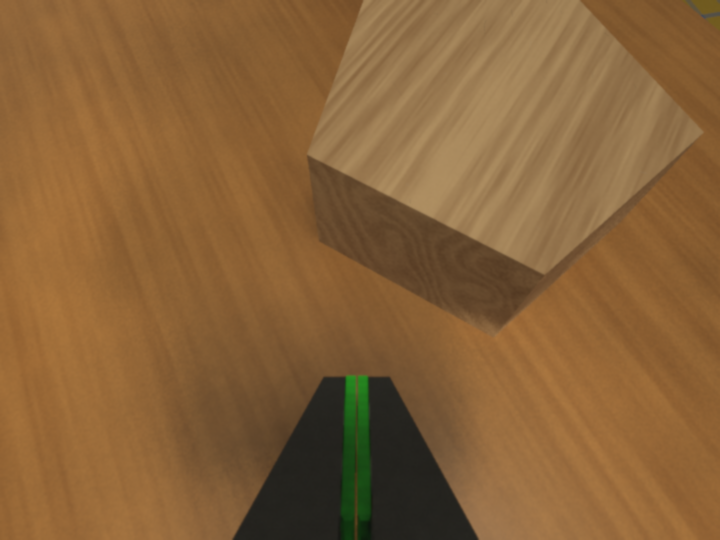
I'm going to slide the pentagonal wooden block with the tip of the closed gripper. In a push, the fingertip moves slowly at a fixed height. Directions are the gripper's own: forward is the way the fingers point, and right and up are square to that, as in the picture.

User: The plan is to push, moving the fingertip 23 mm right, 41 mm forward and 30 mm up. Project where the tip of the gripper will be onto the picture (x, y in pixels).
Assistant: [460, 175]

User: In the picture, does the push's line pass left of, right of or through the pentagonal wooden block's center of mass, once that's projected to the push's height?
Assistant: Through it

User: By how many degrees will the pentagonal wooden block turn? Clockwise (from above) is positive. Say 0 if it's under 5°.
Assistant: 0
